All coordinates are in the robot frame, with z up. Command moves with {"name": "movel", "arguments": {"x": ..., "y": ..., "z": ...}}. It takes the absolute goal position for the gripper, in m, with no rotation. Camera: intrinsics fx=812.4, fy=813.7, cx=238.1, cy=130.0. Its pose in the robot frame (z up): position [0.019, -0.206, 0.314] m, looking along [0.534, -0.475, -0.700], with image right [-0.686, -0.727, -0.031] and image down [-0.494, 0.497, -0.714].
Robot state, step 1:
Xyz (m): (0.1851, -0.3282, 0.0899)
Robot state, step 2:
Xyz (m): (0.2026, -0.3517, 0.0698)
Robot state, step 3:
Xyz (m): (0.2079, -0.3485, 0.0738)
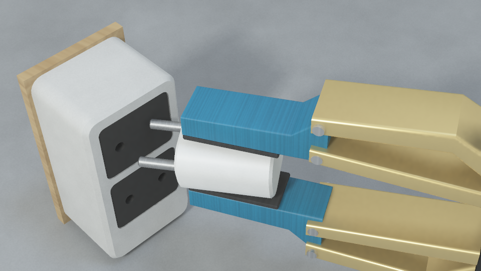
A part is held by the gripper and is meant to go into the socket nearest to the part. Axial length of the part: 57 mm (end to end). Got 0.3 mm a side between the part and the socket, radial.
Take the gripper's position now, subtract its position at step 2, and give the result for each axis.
(0.0053, 0.0032, 0.0040)
